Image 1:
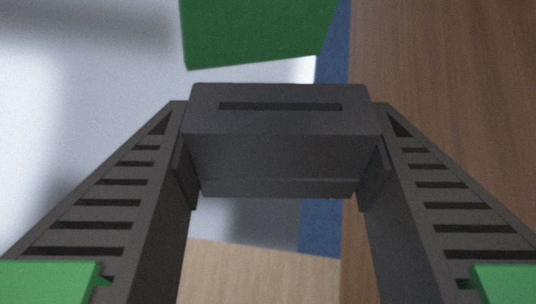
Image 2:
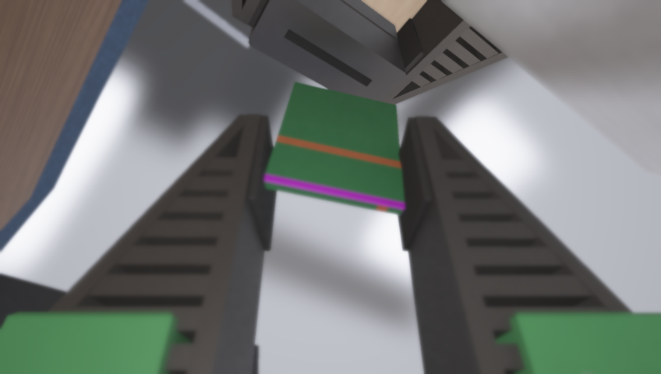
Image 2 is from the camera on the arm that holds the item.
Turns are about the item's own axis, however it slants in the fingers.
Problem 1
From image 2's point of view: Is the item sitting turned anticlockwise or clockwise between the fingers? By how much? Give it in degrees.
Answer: 10° clockwise

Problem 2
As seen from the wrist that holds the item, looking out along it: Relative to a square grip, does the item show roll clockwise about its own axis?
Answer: yes

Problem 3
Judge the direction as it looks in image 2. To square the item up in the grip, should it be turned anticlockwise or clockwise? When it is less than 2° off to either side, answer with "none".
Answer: anticlockwise

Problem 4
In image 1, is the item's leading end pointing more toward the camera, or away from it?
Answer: away
